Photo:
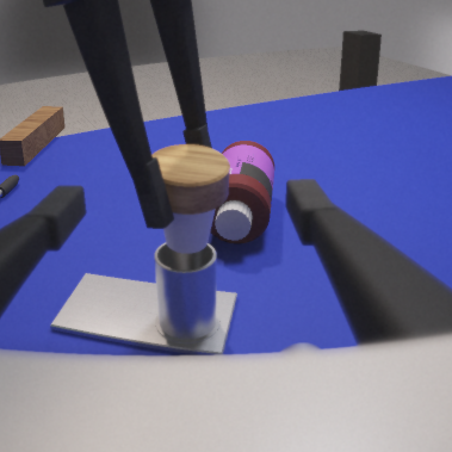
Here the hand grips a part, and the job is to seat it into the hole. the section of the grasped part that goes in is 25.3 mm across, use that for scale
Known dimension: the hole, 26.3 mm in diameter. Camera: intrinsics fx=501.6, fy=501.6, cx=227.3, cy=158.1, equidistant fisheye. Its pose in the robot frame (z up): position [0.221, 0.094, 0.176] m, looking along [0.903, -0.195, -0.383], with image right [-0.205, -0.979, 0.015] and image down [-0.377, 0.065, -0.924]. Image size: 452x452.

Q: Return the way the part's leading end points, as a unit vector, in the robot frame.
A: [0.11, 0.02, -0.99]
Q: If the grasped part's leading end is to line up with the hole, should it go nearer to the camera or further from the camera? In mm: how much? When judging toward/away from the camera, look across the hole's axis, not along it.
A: 0.4 mm nearer
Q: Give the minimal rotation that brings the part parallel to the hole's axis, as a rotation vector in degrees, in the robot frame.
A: [-1, 6, 0]
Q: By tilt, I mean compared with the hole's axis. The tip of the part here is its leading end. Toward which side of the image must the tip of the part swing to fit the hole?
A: Right
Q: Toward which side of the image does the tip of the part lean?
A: Left
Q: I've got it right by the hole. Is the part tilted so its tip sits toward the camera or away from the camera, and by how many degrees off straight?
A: Tip away from the camera, 6°
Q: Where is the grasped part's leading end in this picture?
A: (186, 240)
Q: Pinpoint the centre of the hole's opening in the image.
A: (185, 254)
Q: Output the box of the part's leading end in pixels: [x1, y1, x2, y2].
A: [165, 227, 207, 253]
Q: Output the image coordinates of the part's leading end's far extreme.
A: (186, 227)
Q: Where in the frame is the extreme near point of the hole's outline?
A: (185, 270)
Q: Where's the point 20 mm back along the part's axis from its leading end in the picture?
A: (187, 204)
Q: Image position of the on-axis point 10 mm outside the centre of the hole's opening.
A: (184, 235)
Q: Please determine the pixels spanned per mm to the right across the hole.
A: 2.1
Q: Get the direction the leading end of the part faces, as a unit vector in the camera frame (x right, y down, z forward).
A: [-0.06, 0.88, 0.48]
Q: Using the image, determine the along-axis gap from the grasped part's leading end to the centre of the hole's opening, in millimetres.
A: 7.4
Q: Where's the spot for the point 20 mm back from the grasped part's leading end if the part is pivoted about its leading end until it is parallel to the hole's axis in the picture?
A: (185, 201)
